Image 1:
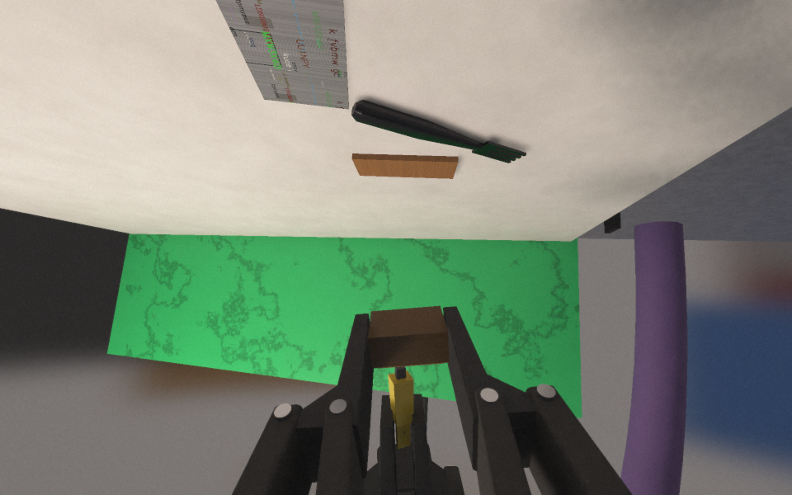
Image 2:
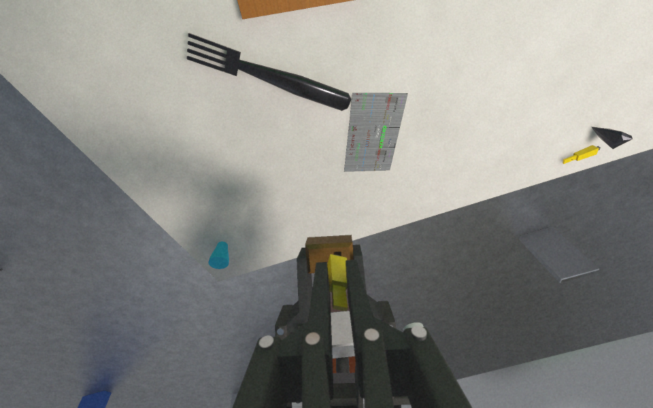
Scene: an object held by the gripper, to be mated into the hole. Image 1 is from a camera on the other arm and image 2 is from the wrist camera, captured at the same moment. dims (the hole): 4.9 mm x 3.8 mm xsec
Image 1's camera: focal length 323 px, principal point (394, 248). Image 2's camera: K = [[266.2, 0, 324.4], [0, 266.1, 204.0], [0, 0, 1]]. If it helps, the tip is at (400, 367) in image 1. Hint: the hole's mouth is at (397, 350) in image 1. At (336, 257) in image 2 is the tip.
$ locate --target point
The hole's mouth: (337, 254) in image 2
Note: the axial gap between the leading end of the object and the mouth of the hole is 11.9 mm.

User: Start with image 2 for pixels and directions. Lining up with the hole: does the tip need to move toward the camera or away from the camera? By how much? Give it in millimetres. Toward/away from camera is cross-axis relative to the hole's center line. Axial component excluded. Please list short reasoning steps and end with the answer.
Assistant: Image 2: tip at (336, 257), hole at (337, 254)
Image 1: tip at (400, 367), hole at (397, 350)
Let g be the gap along the axis, d the offset away from image 2's camera, and s the offset to the right in image 2
s ≈ -0.6 mm
In image 2 it looks 1.6 mm out along the axis: 0.4 g + 0.91 d = 1.6
In image 1 it looks 7.5 mm out along the axis: 0.81 g + 0.59 d + 0.03 s = 7.5
Solving: g = 11.8 mm, d = -3.4 mm
So: Away, 3.4 mm

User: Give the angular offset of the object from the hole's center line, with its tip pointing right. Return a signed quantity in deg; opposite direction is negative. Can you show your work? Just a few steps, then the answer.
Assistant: Tip at (336, 257)
30 mm back along its center line: (338, 291)
If it were straight, that would be at (335, 283)
The difference has a component of 3.6 px right
At about 2.09 px/mm, that's 3.6 / 2.09 = 1.7 mm
Its tail end leans asin(1.7 / 30) = 3° that way, so its tip points left
So: -3

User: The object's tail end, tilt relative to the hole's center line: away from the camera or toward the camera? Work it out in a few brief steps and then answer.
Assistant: If it were straight, the object would be seen about 24° from end-on
It's seen about 33° from end-on
Its tail end leans 33 - 24 = 9° away from the camera, so its tip points toward the camera
So: Away
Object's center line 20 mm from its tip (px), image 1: (401, 406)
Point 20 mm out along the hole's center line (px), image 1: (401, 387)
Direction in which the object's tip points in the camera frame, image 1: [-0.04, -0.98, -0.17]
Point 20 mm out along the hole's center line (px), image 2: (337, 269)
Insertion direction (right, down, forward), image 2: [0.05, -0.23, 0.97]
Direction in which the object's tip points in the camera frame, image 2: [0.00, -0.37, 0.93]
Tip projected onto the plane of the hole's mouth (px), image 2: (336, 249)
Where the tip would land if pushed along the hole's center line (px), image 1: (398, 345)

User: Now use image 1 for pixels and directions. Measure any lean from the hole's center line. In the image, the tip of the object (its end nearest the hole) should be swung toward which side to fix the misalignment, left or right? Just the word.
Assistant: left

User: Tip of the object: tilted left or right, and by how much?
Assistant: Right by 3°
